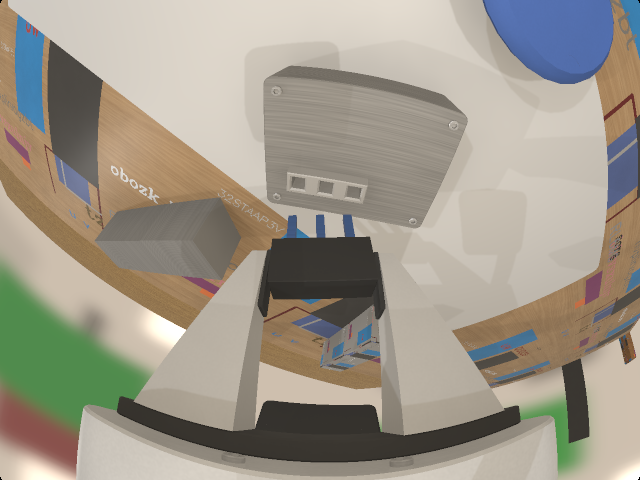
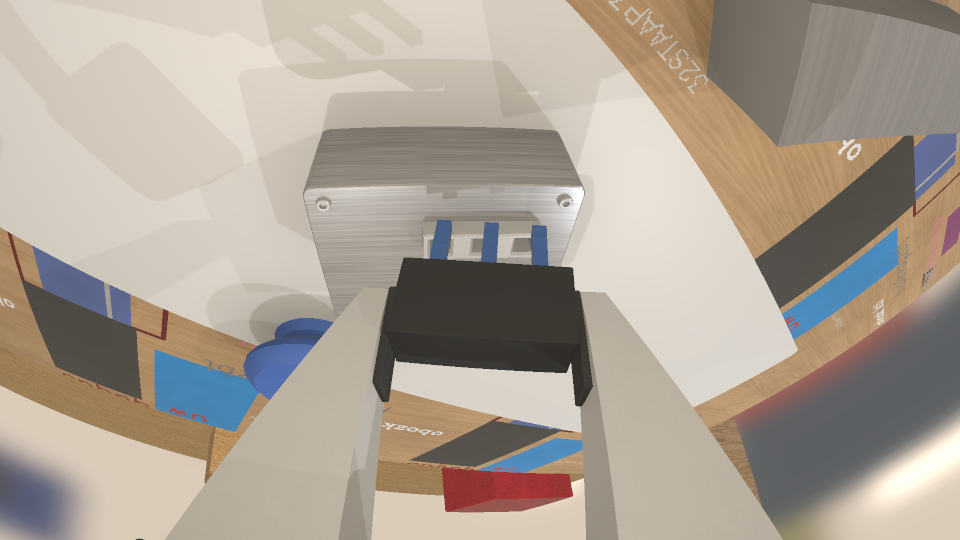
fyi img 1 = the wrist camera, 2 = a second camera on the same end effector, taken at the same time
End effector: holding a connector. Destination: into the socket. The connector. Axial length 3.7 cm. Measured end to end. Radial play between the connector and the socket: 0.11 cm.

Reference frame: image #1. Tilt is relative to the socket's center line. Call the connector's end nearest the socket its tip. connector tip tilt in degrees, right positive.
-10

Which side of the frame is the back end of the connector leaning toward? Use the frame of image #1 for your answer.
Right

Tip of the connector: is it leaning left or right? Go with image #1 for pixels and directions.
Left.

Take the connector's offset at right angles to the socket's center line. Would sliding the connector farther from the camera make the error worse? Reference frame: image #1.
Yes

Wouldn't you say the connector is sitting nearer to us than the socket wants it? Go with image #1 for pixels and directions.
No

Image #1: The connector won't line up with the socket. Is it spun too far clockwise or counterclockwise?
It's spun 5° too far counterclockwise.

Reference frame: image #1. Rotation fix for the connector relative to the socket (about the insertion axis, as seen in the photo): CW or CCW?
CW
